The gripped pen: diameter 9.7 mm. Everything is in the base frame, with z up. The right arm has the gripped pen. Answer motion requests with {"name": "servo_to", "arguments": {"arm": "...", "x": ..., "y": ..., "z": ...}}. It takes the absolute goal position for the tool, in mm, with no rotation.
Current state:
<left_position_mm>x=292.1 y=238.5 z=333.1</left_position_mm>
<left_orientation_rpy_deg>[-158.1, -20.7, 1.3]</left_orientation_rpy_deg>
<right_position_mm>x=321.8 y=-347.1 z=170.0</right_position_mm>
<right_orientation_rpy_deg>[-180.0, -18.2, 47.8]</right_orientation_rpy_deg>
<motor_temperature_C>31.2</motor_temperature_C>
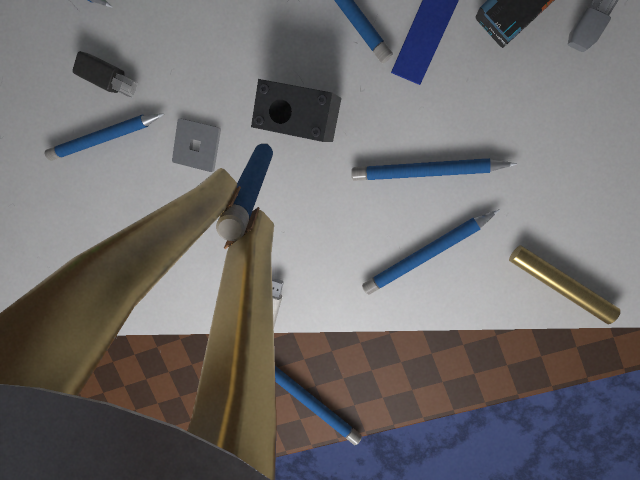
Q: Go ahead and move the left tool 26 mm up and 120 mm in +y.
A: {"name": "servo_to", "arguments": {"arm": "left", "x": 292.1, "y": 358.5, "z": 359.1}}

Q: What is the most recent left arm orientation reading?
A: [-158.1, -20.7, 1.3]
